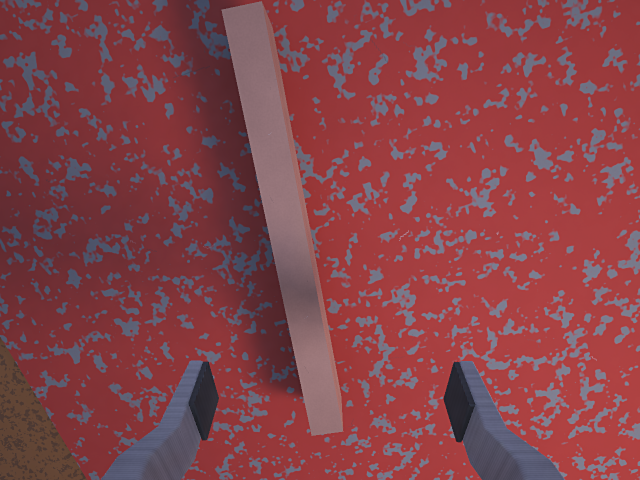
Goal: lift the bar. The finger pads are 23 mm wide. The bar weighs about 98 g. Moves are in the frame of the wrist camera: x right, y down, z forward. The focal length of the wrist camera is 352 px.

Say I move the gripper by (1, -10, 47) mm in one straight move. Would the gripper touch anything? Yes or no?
No
